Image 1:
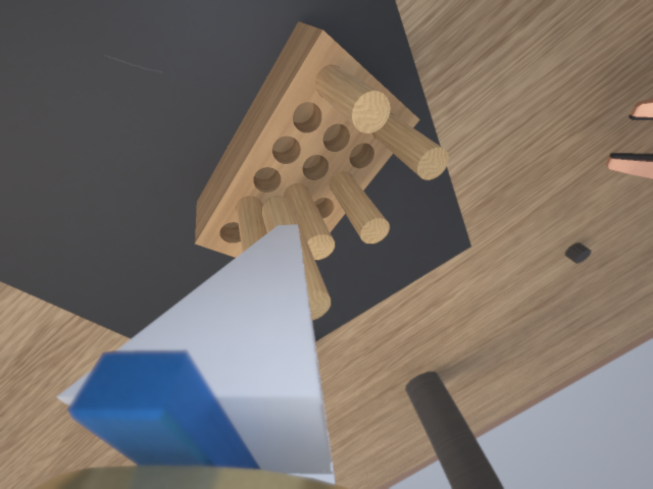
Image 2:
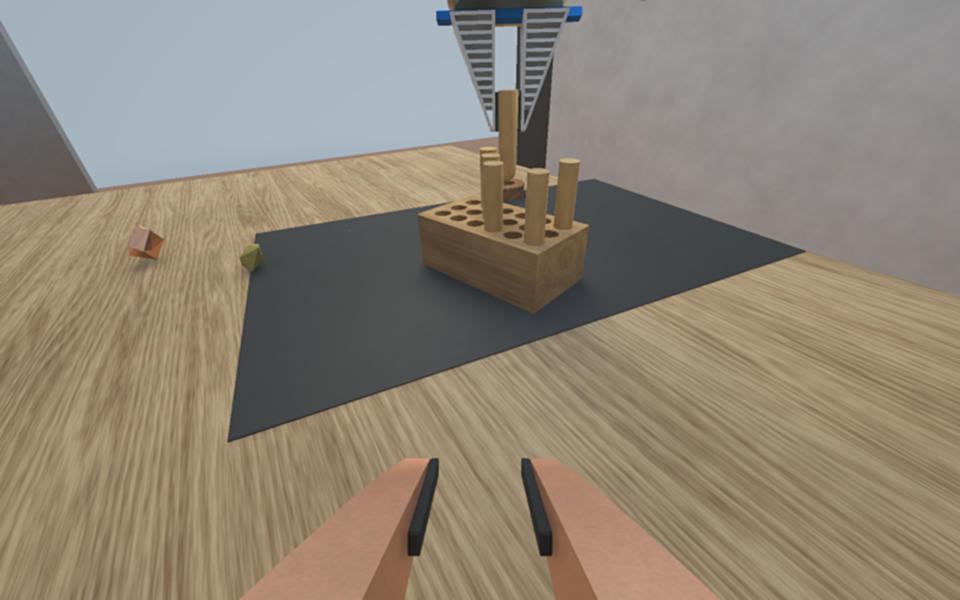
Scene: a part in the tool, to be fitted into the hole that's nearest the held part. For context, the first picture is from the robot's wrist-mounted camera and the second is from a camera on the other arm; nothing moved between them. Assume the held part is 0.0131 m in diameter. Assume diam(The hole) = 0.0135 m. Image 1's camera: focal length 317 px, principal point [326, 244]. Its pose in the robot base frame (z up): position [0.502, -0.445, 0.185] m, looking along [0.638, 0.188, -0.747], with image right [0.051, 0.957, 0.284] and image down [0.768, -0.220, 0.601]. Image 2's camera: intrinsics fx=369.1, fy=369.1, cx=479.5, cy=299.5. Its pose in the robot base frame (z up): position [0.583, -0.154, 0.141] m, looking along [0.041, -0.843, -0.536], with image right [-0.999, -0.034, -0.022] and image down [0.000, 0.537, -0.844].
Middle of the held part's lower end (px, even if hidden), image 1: [275, 203]
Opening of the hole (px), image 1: [267, 180]
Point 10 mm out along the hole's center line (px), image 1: [270, 189]
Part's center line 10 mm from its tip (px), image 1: [279, 216]
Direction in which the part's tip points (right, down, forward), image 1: [-0.28, -0.60, 0.75]
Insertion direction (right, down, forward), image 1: [-0.28, -0.60, 0.75]
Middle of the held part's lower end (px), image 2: [506, 180]
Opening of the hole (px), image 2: [505, 211]
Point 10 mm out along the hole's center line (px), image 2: [505, 198]
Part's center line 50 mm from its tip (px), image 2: [508, 105]
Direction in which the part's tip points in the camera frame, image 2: [0.02, 0.84, 0.54]
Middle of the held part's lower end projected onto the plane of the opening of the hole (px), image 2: [506, 211]
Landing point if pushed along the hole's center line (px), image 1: [267, 178]
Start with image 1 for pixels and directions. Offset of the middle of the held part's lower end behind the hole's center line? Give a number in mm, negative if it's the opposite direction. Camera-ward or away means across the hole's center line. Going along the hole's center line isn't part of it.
-0.7
